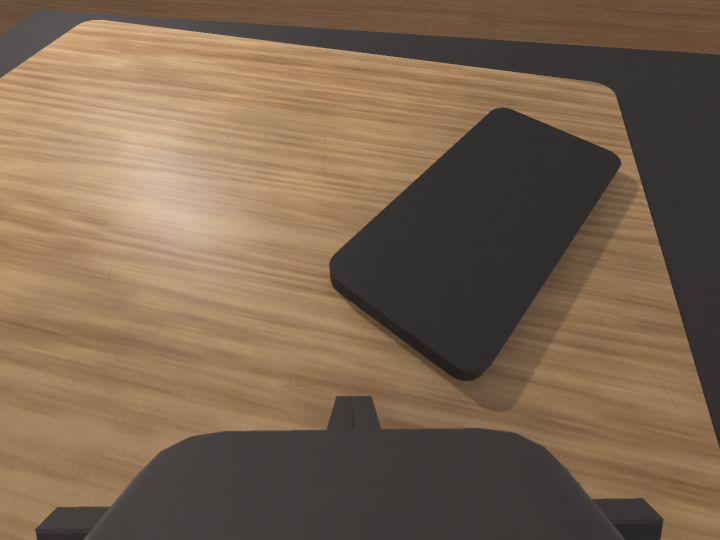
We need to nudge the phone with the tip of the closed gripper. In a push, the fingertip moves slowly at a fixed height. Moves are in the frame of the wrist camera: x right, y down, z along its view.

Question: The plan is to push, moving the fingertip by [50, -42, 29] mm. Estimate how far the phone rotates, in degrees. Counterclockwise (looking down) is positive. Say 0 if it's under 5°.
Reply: 9

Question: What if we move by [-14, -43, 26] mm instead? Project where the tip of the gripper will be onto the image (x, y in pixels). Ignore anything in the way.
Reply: [318, 277]
